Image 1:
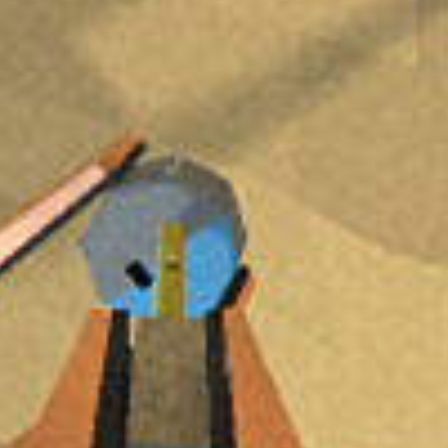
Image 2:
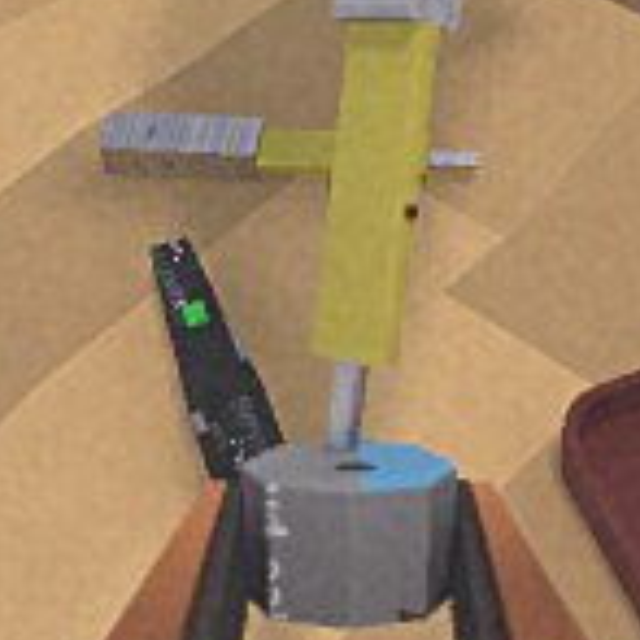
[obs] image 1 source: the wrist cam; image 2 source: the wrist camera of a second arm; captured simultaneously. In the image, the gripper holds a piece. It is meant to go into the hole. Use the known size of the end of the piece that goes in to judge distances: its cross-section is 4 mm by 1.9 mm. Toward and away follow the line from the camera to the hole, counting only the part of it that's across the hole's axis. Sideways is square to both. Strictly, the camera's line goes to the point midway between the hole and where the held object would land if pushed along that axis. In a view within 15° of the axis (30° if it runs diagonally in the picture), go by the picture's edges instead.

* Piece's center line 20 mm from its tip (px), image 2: (363, 270)
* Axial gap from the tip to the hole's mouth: 0.7 mm
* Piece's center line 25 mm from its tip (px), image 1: (168, 298)
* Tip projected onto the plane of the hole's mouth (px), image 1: (170, 237)
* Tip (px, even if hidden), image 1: (169, 239)

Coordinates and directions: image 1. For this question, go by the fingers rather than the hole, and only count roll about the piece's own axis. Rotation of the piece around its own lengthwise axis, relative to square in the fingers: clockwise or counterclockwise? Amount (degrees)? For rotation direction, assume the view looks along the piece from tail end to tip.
Unclear from this view: probably between 18 degrees clockwise and 23 degrees counterclockwise. I'd look again from closer, or from another side.

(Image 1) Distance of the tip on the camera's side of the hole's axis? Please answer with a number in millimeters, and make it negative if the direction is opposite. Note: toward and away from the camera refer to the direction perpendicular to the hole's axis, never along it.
7.3

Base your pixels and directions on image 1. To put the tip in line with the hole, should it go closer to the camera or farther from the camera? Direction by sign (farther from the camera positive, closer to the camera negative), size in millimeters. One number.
7.3

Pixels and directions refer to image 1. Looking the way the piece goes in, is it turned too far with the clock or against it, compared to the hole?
With it

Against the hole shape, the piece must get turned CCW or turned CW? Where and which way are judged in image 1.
CCW
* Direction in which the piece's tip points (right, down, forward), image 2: [-0.12, 0.97, 0.21]

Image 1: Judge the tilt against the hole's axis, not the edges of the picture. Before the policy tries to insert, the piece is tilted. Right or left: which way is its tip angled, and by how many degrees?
Left, 8 degrees

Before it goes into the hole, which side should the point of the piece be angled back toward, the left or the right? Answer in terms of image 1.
It should be angled back toward the right.
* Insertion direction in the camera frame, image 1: [0.12, -0.33, 0.94]
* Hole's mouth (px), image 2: (354, 467)
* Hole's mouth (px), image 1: (139, 275)
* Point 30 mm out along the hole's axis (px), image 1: (105, 338)
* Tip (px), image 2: (341, 446)
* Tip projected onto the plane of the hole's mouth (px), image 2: (341, 453)
